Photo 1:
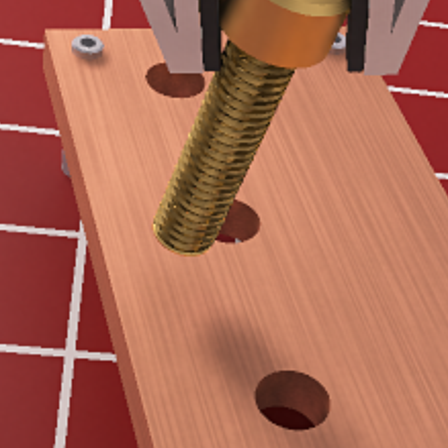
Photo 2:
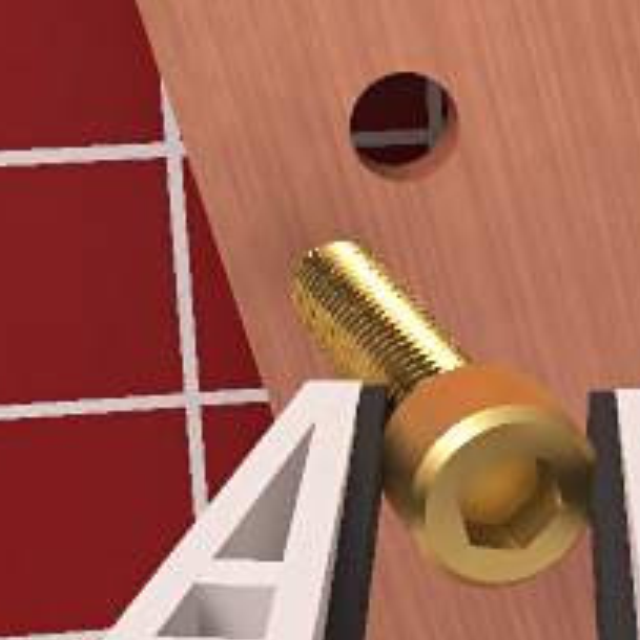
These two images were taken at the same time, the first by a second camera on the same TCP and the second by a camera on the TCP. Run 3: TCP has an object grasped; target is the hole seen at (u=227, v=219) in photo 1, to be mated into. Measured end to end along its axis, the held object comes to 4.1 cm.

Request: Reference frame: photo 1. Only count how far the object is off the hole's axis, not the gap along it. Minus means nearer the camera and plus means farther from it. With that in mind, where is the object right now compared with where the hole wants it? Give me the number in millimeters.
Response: -11.7 mm

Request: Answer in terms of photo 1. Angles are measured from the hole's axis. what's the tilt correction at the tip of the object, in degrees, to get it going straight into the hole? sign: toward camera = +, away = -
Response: +4°

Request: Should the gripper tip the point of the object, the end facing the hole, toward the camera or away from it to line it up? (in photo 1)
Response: Toward the camera

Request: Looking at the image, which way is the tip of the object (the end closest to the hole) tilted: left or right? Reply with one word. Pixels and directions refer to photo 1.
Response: left

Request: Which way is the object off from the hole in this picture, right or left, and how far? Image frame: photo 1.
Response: Left, 5.2 mm

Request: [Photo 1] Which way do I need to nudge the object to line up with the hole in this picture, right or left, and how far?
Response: Right, 5.2 mm
